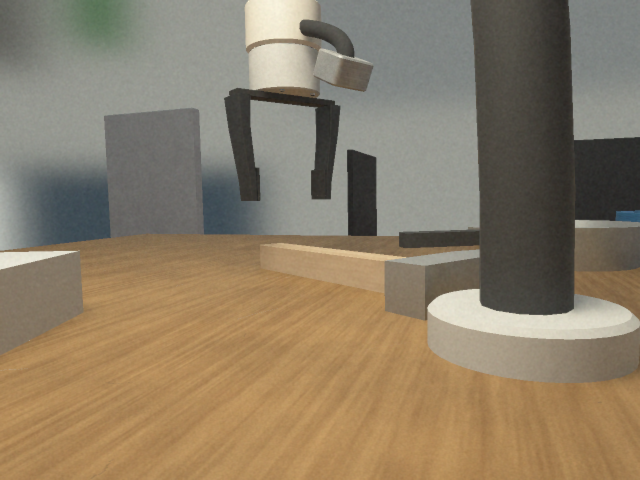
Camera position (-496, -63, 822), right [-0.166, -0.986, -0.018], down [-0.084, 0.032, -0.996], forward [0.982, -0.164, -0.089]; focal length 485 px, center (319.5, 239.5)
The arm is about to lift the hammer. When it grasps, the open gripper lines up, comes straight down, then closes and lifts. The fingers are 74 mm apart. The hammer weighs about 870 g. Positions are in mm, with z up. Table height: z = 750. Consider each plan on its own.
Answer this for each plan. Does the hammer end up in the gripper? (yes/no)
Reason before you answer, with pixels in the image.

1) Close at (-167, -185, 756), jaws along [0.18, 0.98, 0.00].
Open fingertips: (361, 288) and (464, 286)
Their height above the table: 6 mm
Way in: a finger hits the hammer at (464, 250).
Answer: no

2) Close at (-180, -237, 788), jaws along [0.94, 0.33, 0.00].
Open fingertips: (452, 238) and (535, 246)
Their height above the table: 38 mm
Way in: clear.
Between the pads: nothing. They close 6 mm short of it.
Answer: no
